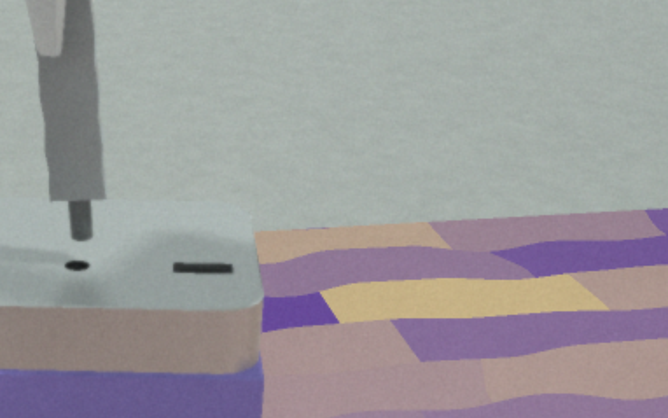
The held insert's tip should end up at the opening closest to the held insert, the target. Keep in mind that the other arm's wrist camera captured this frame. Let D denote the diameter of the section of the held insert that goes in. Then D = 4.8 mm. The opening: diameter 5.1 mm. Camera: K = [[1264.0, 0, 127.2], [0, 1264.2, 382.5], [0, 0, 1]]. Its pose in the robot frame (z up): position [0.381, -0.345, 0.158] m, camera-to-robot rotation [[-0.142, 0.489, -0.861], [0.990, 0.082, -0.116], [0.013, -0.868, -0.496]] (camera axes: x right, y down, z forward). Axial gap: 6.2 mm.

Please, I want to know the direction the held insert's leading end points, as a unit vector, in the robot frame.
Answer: [-0.06, 0.06, -1.00]
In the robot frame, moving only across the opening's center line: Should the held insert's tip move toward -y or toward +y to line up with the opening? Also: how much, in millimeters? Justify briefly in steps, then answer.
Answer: Move to the right ≈ -1.1 mm, along [-0.18, 0.98, 0.00]
Move further from the camera ≈ -1.1 mm, along [-0.98, -0.18, 0.00]
y: -1.1 × 0.98 + -1.1 × -0.18 = -0.9 mm
Final answer: 0.9 mm -y
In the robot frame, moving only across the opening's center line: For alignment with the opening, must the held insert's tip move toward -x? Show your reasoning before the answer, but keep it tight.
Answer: Move to the right ≈ -1.1 mm, along [-0.18, 0.98, 0.00]
Move further from the camera ≈ -1.1 mm, along [-0.98, -0.18, 0.00]
x: -1.1 × -0.18 + -1.1 × -0.98 = 1.3 mm
Final answer: no
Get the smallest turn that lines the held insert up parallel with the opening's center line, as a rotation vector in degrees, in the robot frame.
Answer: [-3, -4, 0]
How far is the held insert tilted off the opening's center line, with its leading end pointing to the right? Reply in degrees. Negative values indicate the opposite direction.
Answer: 4
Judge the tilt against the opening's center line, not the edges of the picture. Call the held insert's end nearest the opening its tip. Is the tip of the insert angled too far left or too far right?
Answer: Too far right
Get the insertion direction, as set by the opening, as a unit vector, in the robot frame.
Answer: [0.00, 0.00, -1.00]
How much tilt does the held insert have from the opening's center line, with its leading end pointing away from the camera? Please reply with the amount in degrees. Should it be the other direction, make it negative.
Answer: 3
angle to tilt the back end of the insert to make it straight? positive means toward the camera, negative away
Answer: -3°
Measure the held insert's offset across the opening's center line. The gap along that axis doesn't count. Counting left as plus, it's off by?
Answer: -1.1 mm
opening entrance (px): (77, 265)
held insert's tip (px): (82, 236)
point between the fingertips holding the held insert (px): (62, 48)
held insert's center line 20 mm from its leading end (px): (74, 147)
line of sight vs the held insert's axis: 64°
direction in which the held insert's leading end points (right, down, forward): [0.06, 0.84, 0.54]
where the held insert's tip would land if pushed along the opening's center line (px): (82, 263)
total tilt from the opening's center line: 5°
